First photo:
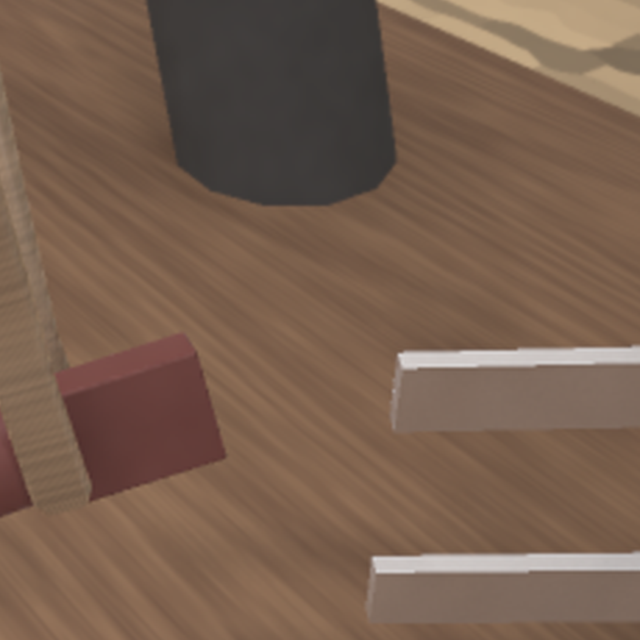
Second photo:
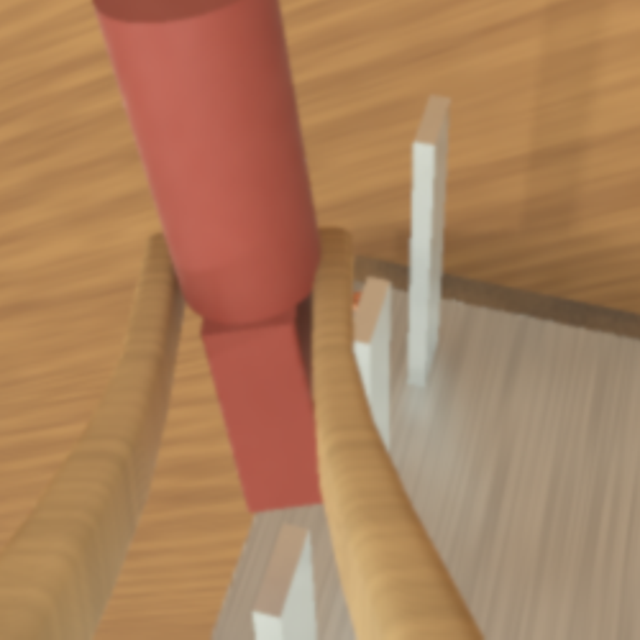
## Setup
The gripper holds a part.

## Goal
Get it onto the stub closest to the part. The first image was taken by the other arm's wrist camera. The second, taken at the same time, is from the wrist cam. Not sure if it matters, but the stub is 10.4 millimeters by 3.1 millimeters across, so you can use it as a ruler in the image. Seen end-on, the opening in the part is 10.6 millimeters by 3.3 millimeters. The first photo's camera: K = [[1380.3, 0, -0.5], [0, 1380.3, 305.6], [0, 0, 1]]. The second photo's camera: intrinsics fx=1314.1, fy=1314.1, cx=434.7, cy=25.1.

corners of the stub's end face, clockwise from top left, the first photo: (397,352), (402,368), (394,432), (389,416)
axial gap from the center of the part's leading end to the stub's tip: 24 mm
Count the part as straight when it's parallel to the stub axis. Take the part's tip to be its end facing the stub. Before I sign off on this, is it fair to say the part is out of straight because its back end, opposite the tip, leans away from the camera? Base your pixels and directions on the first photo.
No
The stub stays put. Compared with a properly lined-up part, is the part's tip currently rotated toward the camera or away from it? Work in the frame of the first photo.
The tip is rotated 1.9° away from the camera.
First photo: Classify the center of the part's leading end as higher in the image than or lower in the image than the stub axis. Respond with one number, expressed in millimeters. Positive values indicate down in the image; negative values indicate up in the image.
0
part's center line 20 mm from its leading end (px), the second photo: (257,288)
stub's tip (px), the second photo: (281,569)
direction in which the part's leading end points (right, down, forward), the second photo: [0.13, 0.88, 0.45]
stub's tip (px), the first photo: (395,393)
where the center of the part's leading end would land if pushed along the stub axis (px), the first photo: (391,390)
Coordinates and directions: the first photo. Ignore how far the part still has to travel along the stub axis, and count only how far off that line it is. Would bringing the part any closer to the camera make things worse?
No
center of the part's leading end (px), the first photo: (205,394)
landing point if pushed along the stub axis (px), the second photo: (303,563)
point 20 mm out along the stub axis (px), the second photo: (272,474)
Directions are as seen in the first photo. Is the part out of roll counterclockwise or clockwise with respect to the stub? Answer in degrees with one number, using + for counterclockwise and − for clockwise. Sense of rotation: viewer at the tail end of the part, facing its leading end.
16.9
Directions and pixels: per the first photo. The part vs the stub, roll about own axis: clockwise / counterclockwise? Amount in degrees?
16.9° counterclockwise
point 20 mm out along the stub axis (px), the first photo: (235,396)
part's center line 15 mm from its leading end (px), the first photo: (95,429)
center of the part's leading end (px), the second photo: (295,448)
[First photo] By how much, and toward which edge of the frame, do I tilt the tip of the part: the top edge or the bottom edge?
16.5° toward the bottom edge
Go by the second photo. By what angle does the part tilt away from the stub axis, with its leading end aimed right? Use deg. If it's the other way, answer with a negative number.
6.5
